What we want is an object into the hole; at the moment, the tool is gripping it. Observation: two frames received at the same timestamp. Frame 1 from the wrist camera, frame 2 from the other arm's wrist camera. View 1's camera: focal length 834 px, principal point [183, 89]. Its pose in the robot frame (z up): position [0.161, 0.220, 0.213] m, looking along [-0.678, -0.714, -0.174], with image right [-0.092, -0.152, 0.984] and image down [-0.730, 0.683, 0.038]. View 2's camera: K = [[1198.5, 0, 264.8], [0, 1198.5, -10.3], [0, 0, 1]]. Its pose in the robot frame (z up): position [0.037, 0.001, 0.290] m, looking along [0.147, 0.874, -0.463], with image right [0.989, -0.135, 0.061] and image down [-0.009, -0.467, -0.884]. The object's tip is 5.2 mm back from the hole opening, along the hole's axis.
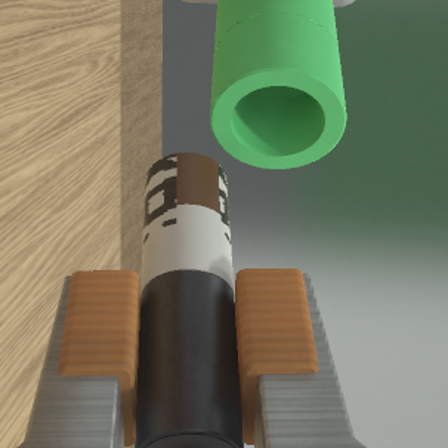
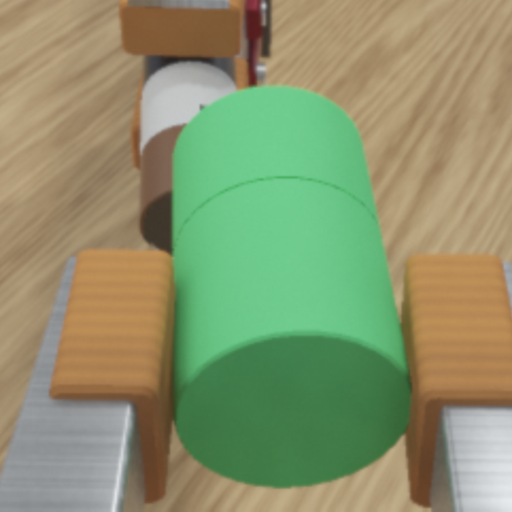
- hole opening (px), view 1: [277, 122]
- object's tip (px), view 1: [186, 180]
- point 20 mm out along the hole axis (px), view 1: [280, 209]
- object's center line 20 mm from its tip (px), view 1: [187, 272]
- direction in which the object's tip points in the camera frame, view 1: [-0.01, -0.64, 0.77]
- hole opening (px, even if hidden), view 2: [268, 159]
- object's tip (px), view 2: [192, 226]
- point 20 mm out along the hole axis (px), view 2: [258, 62]
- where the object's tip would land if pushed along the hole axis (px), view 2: [193, 254]
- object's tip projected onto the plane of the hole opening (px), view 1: [188, 159]

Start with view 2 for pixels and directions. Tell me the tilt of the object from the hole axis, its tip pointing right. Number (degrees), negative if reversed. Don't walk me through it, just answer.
0

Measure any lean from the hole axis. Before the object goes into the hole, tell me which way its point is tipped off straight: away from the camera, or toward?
Away

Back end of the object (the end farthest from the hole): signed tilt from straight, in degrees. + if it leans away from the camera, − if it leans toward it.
-4°

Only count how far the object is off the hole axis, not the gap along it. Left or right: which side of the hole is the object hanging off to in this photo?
left

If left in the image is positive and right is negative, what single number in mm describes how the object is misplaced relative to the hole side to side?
+10 mm

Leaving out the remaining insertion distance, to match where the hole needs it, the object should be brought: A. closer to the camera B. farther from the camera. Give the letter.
A

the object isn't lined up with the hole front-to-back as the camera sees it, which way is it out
back, away from the camera

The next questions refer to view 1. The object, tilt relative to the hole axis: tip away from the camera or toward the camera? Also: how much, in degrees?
0°

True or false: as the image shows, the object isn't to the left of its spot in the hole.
False
